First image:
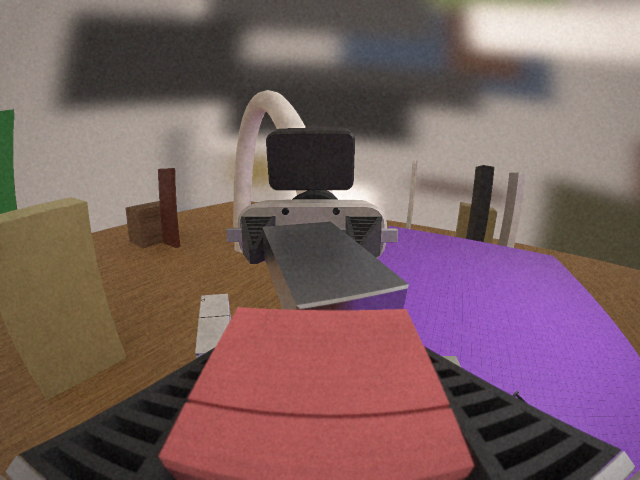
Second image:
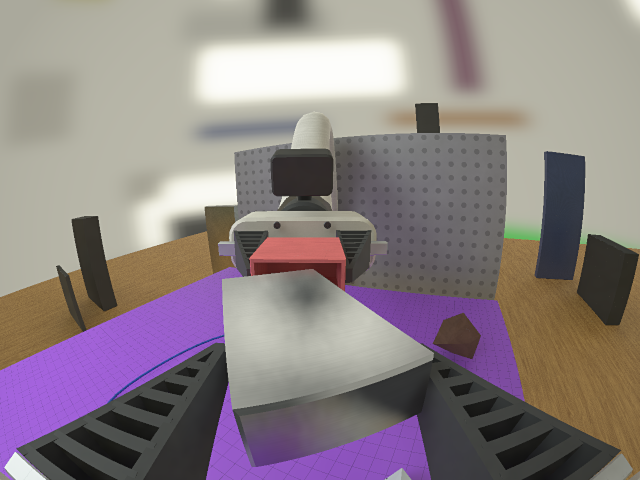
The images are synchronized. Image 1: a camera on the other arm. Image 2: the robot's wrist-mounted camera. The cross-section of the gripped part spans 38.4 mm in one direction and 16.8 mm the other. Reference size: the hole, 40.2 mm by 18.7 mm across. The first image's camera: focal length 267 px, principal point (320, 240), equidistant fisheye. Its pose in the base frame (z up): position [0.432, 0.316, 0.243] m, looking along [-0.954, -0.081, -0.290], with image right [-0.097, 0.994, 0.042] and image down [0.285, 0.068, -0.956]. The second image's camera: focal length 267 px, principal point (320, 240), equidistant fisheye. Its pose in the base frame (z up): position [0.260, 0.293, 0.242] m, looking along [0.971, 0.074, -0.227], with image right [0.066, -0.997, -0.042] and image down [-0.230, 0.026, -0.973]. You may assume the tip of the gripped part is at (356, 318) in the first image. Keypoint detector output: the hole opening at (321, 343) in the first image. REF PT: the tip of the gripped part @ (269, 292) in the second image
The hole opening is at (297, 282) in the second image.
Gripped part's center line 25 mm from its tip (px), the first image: (328, 281)
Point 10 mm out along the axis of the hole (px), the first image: (322, 323)
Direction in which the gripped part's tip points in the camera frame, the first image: [0.32, 0.34, -0.88]
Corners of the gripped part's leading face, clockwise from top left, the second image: (224, 280), (310, 270), (311, 302), (229, 314)
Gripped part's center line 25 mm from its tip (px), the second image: (283, 316)
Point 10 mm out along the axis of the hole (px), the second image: (295, 290)
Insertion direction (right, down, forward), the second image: [0.00, -0.22, 0.98]
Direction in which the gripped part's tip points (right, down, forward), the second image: [-0.35, -0.14, 0.93]
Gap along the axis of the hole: 12.7 mm
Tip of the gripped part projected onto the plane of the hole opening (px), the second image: (274, 281)
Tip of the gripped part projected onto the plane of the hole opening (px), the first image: (360, 343)
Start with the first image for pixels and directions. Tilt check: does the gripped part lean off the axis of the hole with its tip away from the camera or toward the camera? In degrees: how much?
6 deg away
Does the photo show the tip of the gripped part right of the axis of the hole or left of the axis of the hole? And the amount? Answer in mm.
10.8 mm right
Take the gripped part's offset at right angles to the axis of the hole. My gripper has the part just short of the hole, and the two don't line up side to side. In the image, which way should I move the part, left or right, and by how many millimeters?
Left, 10.8 mm
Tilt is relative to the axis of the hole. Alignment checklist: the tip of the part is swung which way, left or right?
right
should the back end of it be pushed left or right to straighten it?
right
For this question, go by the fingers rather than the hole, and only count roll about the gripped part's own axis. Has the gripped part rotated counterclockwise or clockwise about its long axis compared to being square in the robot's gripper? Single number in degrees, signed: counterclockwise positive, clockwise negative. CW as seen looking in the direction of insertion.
2
